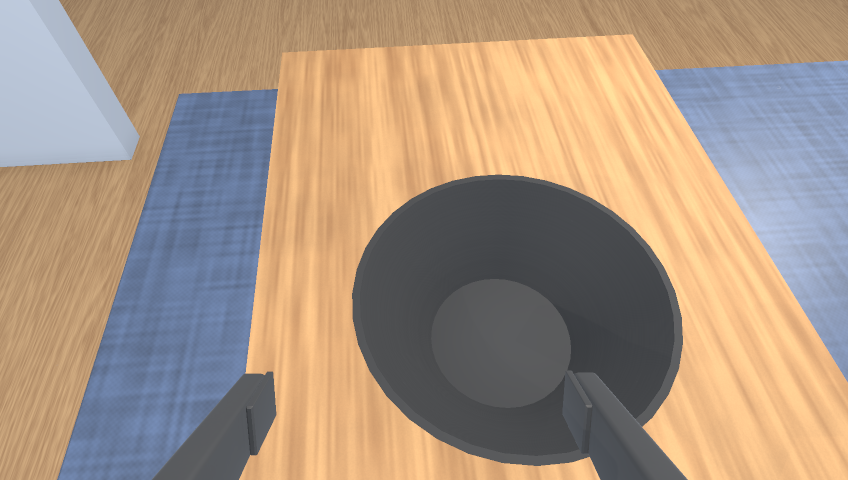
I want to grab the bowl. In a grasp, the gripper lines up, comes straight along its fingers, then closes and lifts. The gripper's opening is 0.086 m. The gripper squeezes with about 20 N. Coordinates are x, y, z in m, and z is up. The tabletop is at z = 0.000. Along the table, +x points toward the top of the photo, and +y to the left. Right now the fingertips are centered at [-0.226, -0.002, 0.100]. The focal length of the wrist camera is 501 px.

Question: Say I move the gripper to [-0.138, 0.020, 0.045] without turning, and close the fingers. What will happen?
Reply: It swings in the fingers, since they grip too far from its center of mass.

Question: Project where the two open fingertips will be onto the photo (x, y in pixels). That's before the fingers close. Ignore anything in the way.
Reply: [286, 252] and [462, 252]

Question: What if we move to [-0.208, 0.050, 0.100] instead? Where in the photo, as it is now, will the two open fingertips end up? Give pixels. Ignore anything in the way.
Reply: [120, 336] and [390, 336]

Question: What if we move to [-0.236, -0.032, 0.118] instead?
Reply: [368, 407] and [700, 406]

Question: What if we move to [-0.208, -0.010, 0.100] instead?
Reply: [309, 336] and [578, 335]

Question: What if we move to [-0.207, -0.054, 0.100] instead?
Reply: [447, 333] and [713, 333]

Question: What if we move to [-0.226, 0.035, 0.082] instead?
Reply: [172, 412] and [435, 411]

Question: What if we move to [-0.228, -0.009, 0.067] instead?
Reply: [316, 431] and [562, 430]
